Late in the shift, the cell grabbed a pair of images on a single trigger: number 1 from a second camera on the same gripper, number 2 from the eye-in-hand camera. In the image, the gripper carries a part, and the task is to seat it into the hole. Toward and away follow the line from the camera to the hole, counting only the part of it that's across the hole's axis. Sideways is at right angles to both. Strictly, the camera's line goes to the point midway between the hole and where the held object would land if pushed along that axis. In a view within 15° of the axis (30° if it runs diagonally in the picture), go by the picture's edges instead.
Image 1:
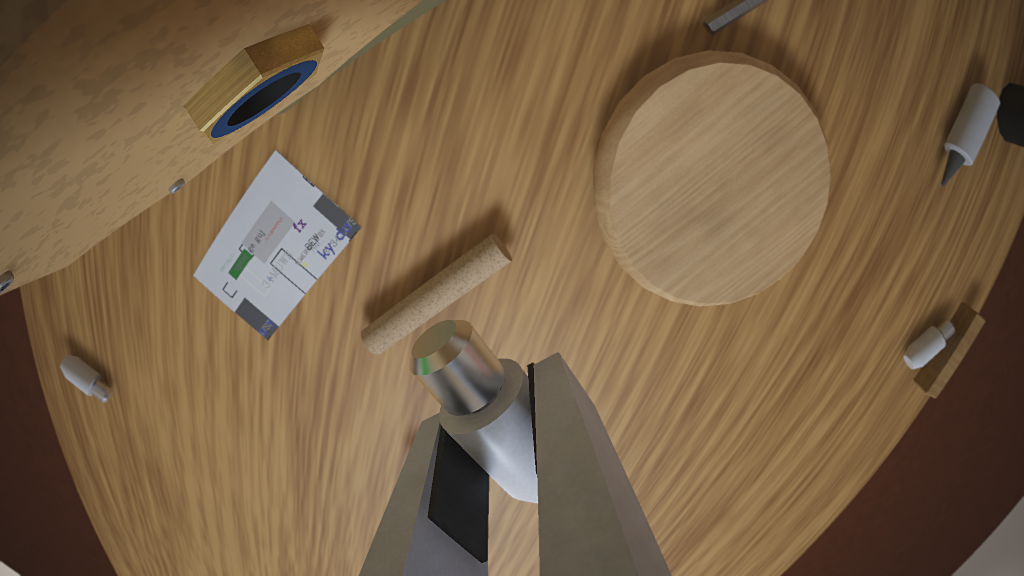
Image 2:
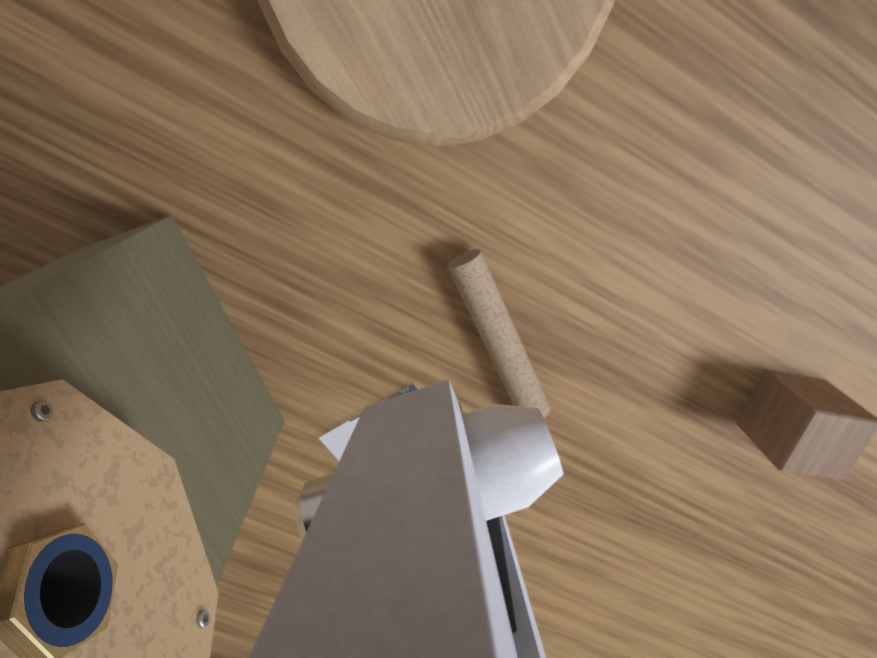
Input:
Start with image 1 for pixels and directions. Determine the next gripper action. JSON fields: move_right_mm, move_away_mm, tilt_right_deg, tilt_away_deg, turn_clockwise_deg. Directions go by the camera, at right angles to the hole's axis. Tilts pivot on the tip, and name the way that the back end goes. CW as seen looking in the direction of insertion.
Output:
{"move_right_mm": -0.1, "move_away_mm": 0.0, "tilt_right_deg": -2, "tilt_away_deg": -3, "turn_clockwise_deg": 0}
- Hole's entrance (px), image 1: [263, 99]
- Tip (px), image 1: [433, 338]
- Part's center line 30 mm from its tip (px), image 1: [524, 446]
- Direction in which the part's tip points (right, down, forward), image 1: [-0.51, -0.74, -0.44]
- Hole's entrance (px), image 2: [72, 587]
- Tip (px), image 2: [307, 521]
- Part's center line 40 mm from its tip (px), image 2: [531, 447]
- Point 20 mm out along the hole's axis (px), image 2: [171, 560]
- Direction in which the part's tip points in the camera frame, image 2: [-0.94, 0.33, 0.06]
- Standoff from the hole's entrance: 45.8 mm
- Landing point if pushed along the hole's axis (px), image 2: [72, 587]
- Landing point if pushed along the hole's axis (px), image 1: [264, 98]
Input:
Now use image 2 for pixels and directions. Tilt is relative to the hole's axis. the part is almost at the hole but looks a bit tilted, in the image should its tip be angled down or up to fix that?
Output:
its tip should be angled up.
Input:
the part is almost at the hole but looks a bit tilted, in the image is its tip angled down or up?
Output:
its tip is angled down.
